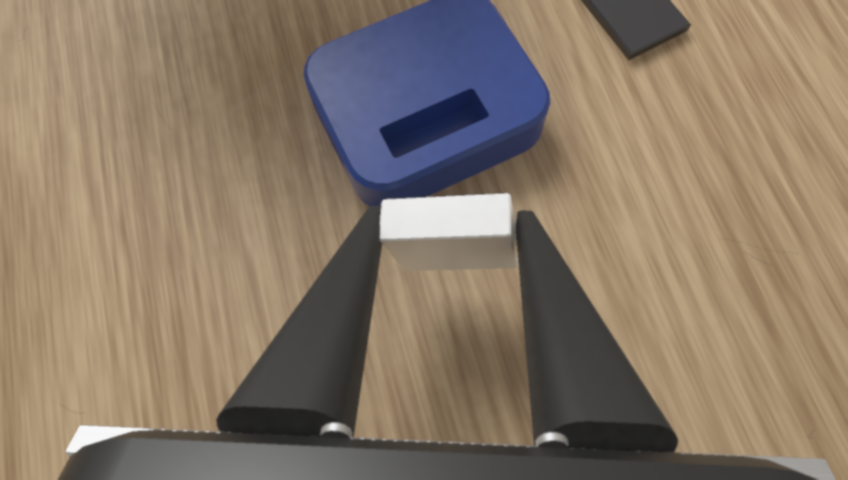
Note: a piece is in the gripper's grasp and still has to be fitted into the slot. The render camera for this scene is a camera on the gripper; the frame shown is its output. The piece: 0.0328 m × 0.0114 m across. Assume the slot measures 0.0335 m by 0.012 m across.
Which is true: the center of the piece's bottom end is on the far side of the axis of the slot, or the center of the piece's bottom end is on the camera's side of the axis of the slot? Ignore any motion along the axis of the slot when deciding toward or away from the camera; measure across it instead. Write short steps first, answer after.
Lower end at (459, 251), slot at (434, 122)
Gap along the axis ≈ 4.3 mm
Pushed straight in, it lands at (459, 255)
Its miss has a component of 133.0 px towards the camera
Scale that way ≈ 3.03 px/mm
Offset = 133.0 / 3.03 = 43.9 mm
Final answer: Camera's side
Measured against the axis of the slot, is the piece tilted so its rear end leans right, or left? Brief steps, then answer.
Lower end at (459, 251)
20 mm back along its center line: (446, 223)
If it were straight, that would be at (461, 225)
The difference has a component of 14.7 px left
At about 3.97 px/mm, that's 14.7 / 3.97 = 3.7 mm
Its rear end leans asin(3.7 / 20) = 11° that way, so its lower end points right
Final answer: Left
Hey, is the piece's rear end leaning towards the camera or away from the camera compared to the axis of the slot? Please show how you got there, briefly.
Lower end at (459, 251)
20 mm back along its center line: (446, 223)
If it were straight, that would be at (461, 225)
The difference has a component of 2.5 px away from the camera
At about 3.7 px/mm, that's 2.5 / 3.7 = 0.7 mm
Its rear end leans asin(0.7 / 20) = 2° that way, so its lower end points towards the camera
Final answer: Away
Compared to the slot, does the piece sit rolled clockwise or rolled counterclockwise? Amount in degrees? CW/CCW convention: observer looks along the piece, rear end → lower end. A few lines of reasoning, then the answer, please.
Across its lower end, its midline runs from (404, 252) to (516, 249)
Matched to the slot, that would run from (409, 277) to (509, 224)
So it's rolled about 28° clockwise
Final answer: 28° clockwise
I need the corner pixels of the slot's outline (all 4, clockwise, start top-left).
(377, 128), (472, 87), (490, 116), (394, 159)
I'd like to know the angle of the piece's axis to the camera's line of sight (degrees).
23
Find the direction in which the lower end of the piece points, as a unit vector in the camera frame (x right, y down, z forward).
[0.21, 0.37, 0.91]
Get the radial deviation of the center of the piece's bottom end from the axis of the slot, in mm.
44.6
